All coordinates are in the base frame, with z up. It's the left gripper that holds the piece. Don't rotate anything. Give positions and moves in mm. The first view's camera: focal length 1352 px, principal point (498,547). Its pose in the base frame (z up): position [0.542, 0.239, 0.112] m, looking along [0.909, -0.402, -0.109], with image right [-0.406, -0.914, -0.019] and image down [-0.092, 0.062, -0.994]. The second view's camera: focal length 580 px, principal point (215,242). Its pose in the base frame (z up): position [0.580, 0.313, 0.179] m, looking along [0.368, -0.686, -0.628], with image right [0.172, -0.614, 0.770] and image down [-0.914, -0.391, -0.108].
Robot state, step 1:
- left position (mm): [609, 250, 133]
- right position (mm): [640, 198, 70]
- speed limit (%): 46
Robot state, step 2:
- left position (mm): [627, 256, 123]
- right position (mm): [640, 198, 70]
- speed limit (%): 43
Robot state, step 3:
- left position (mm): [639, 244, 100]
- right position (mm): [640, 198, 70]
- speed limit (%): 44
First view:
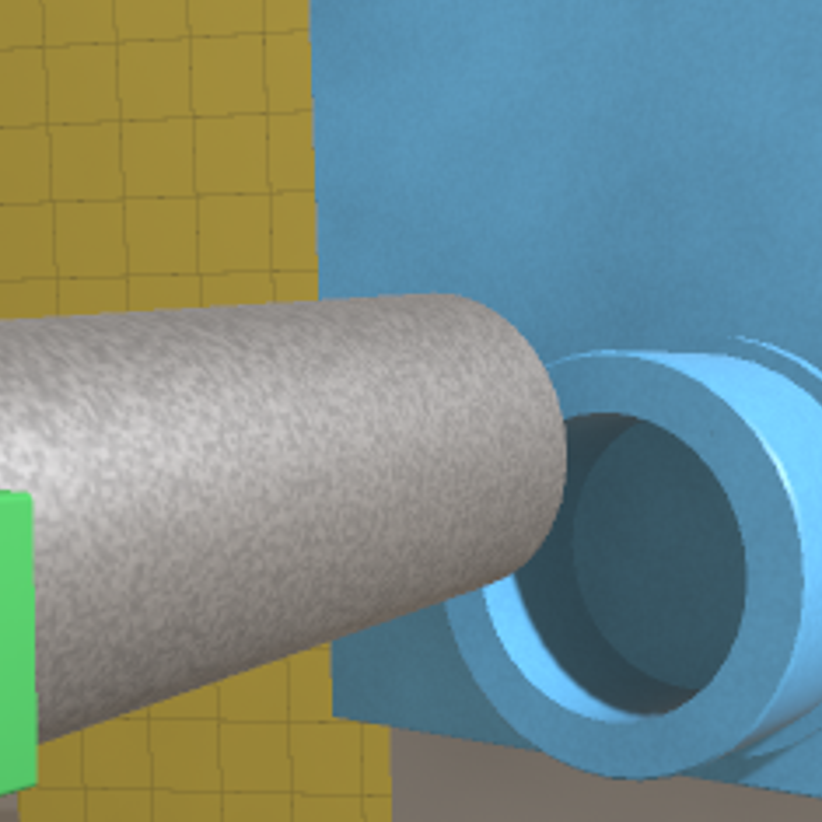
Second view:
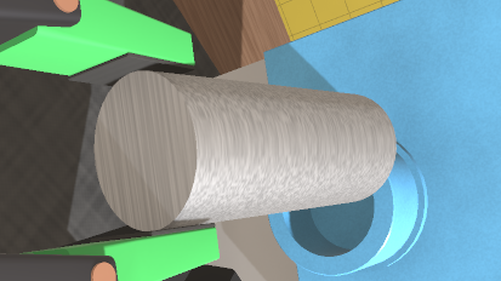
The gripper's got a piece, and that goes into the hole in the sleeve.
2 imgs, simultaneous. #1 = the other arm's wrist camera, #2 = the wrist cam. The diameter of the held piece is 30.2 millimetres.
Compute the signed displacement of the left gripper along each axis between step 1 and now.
[30, -6, -33]
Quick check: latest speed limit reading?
44%
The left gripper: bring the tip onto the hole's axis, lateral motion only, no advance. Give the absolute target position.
[626, 237, 87]
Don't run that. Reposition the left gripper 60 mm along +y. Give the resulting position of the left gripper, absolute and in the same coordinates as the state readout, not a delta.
[639, 304, 100]
